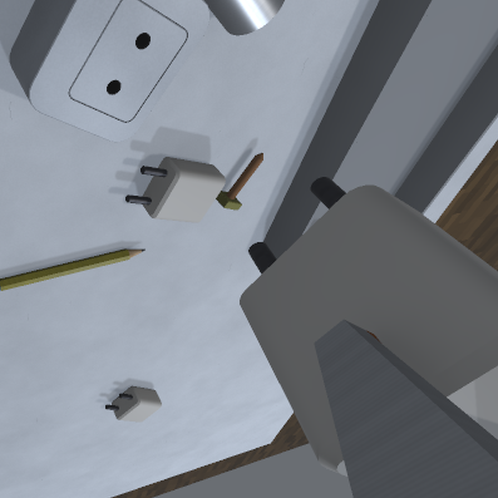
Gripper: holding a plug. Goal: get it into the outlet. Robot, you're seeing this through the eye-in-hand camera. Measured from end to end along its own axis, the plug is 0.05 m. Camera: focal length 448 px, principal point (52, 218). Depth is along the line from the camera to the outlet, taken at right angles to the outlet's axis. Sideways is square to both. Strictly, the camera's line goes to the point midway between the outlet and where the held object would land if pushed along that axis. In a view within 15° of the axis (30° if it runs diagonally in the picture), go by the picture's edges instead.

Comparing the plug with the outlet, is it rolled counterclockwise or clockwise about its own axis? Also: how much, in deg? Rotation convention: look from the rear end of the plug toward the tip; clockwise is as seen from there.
0°
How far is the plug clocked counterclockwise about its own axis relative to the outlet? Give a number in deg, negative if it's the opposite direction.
0
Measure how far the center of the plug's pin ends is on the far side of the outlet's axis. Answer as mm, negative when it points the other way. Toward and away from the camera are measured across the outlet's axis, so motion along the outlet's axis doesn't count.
-1.5
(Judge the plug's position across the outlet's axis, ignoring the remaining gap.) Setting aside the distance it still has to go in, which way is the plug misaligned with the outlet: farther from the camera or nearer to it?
Nearer
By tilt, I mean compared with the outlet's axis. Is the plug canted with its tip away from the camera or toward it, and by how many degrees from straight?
Tip away from the camera, 18°
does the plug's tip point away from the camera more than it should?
yes
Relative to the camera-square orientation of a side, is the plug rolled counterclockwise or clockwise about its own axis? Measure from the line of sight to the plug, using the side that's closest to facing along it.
counterclockwise
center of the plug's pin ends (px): (287, 218)
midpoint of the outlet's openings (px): (128, 64)
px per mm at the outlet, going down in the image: 2.9
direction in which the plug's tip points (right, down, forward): [0.00, -0.54, 0.84]
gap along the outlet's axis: 90.1 mm
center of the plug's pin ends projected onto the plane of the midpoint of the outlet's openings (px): (126, 61)
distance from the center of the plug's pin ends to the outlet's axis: 1.6 mm
